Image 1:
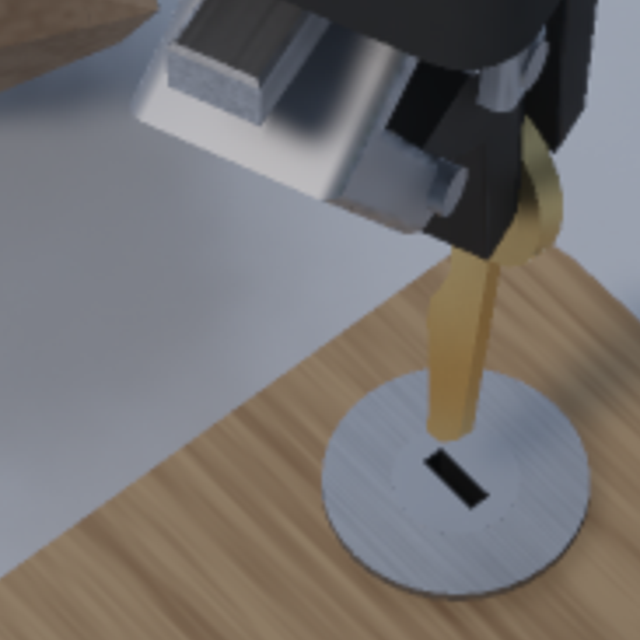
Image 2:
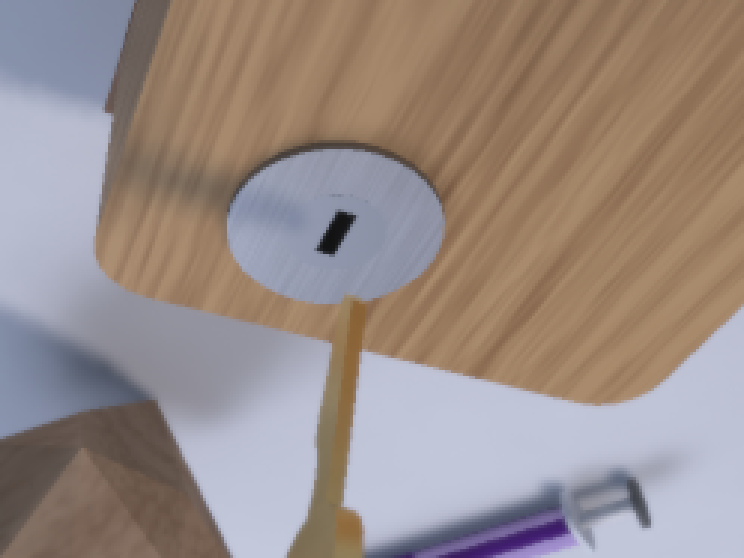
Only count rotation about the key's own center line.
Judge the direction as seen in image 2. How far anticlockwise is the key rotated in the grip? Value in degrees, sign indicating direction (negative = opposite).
-21
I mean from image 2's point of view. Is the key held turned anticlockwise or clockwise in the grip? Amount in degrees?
21° clockwise
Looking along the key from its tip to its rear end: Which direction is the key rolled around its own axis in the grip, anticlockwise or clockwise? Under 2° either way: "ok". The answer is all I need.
anticlockwise
